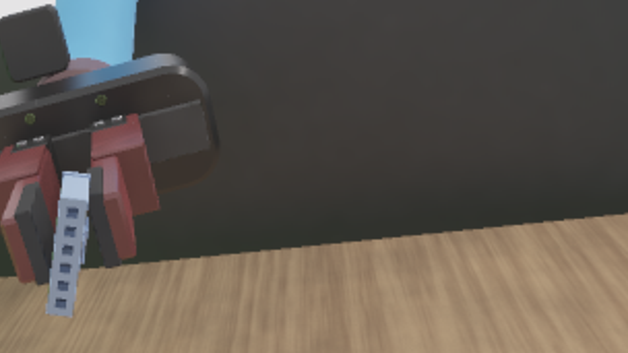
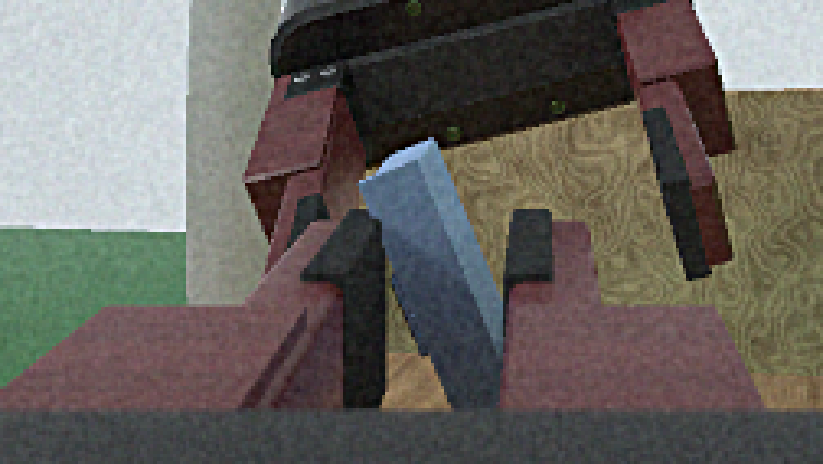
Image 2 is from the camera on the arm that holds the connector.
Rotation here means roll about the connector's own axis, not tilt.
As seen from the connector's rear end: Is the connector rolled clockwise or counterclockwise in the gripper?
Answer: Counterclockwise
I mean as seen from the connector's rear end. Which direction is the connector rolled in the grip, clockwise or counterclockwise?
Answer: Counterclockwise
